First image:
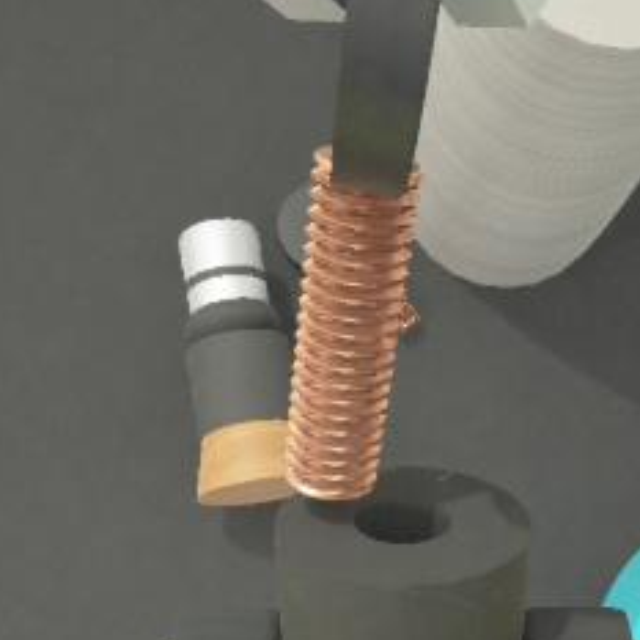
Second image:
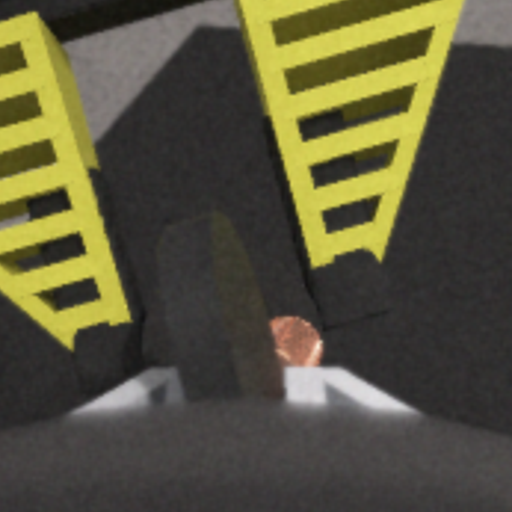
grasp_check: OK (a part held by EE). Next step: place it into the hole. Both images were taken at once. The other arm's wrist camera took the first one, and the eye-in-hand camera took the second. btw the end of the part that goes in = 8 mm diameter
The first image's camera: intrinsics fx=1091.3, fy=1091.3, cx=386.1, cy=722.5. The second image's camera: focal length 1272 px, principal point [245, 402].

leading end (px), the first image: [328, 479]
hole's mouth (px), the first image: [402, 520]
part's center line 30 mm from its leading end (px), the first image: [379, 75]
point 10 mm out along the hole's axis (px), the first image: [403, 405]
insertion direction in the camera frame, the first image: [0.00, 0.79, 0.61]
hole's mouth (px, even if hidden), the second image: [232, 344]
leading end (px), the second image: [288, 349]
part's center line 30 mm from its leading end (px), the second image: [253, 392]
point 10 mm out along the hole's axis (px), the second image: [232, 355]
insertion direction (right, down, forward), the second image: [-0.01, -0.17, 0.99]
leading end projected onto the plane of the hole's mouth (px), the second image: [287, 346]
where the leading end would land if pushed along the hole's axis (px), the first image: [329, 509]

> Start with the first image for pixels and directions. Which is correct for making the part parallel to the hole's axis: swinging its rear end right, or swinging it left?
left

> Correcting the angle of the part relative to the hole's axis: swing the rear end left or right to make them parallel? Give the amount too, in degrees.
left, 8 deg

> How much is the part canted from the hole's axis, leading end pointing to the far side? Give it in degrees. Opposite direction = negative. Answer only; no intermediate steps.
2

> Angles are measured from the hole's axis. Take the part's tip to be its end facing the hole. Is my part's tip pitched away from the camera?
Yes.

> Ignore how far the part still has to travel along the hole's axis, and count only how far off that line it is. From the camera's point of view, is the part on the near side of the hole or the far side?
The far side.

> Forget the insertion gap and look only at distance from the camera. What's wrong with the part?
Too far from the camera.
